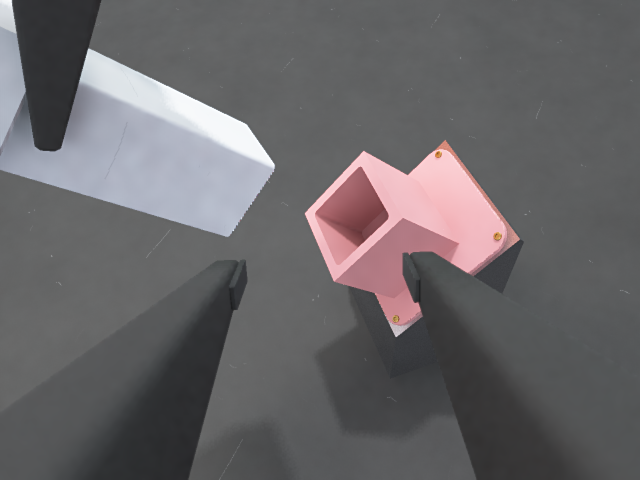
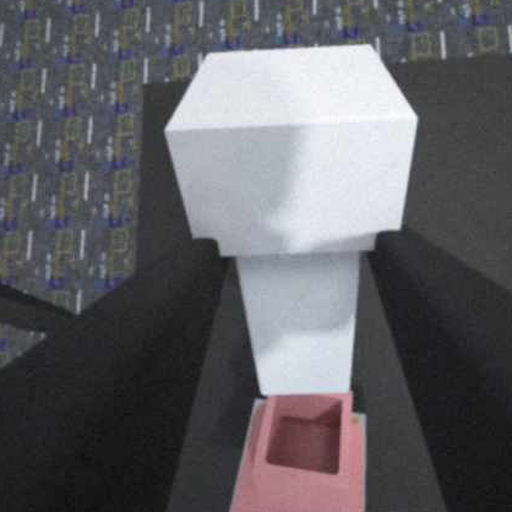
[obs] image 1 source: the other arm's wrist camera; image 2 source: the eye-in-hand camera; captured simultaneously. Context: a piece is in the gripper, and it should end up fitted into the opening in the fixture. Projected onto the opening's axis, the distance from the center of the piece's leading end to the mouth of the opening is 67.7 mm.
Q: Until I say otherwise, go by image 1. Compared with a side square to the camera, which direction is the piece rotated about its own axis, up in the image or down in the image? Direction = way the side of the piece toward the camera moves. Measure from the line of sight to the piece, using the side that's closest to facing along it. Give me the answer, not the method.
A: Down
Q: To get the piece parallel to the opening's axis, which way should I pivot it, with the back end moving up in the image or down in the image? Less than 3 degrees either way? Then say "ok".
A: ok
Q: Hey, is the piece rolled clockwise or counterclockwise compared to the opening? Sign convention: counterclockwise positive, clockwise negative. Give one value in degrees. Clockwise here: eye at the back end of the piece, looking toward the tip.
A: 10
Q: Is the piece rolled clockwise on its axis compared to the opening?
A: No
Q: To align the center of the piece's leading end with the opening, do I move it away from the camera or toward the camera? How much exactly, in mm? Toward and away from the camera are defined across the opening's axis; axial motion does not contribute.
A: Toward, 3 mm
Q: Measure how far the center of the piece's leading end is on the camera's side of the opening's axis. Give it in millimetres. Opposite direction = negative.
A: -3
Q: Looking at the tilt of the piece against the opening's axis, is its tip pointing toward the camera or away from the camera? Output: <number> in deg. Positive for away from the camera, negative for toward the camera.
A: 0
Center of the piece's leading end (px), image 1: [238, 179]
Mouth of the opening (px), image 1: [349, 215]
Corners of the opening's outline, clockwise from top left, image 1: [360, 164], [390, 217], [337, 267], [313, 213]
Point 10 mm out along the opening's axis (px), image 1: [335, 209]
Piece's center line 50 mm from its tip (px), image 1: [130, 137]
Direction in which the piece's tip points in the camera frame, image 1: [0.71, 0.24, 0.66]
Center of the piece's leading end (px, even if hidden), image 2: [303, 353]
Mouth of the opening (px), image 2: [305, 429]
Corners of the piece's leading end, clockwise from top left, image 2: [266, 322], [337, 319], [346, 390], [263, 393]
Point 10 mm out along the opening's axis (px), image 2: [305, 421]
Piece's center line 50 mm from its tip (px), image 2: [299, 281]
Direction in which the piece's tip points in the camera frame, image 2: [0.05, 0.81, 0.59]
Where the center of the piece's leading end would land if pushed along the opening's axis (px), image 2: [306, 419]
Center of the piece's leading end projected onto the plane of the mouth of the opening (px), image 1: [342, 221]
